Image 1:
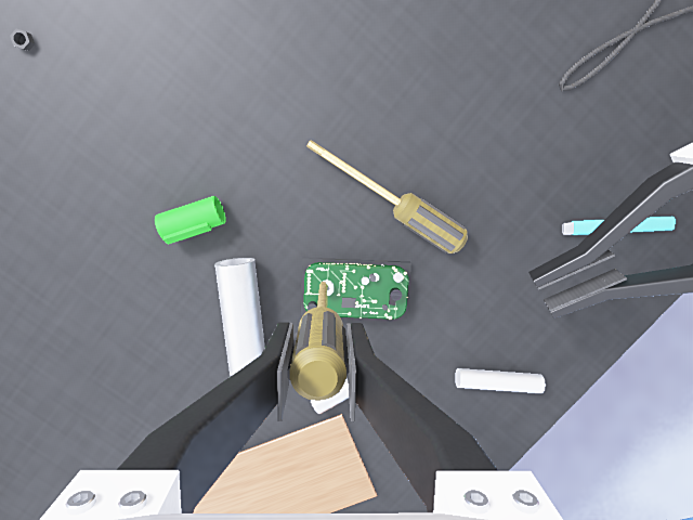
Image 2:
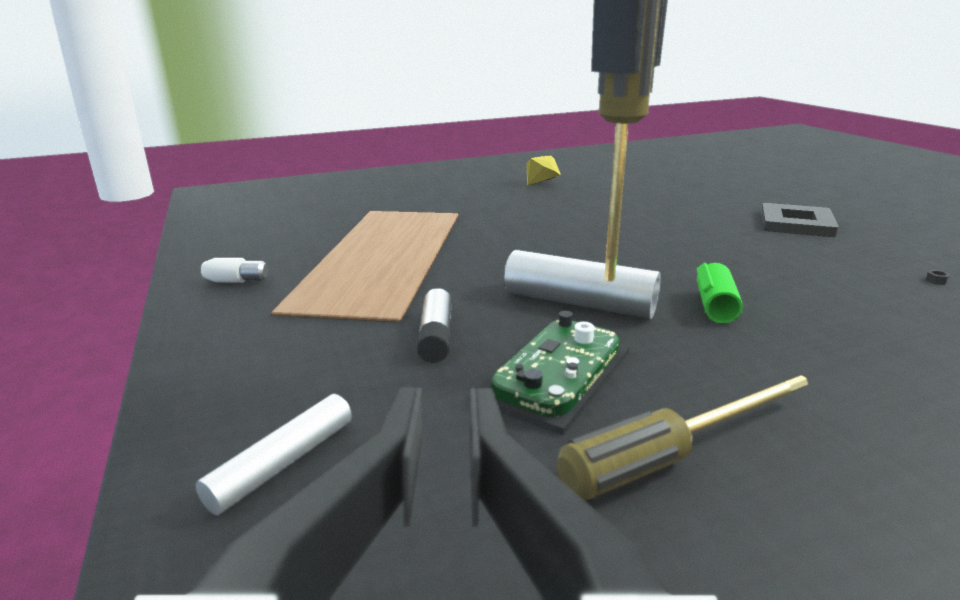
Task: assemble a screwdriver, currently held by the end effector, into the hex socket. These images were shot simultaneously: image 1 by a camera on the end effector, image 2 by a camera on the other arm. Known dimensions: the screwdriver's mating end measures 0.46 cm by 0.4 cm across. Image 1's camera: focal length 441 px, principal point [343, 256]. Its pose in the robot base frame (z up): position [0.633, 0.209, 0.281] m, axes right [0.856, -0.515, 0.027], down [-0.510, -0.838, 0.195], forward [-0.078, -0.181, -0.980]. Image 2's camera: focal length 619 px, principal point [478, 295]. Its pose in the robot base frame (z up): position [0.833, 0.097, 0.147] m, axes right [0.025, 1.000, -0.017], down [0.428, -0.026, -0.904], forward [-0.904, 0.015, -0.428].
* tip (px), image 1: [323, 284]
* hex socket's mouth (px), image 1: [326, 289]
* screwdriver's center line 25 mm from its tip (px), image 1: [322, 297]
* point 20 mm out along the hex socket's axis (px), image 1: [326, 298]
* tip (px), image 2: [609, 279]
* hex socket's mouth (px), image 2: [584, 326]
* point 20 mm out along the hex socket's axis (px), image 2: [587, 284]
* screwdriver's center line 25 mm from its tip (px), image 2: [614, 223]
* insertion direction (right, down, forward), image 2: [0.02, 0.90, 0.43]
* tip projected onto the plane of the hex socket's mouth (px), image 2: [605, 329]
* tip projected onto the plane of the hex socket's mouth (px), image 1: [324, 274]
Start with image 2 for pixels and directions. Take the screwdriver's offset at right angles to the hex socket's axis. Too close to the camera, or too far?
Too close.
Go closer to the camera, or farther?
Farther.
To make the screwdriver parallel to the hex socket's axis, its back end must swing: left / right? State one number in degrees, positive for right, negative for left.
0.0
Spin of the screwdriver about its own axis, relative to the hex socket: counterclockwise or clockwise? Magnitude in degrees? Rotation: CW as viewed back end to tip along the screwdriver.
Hard to tell from this view: somewhere between 7.0 degrees clockwise and 27.0 degrees counterclockwise. I'd look again from closer, or from another side.
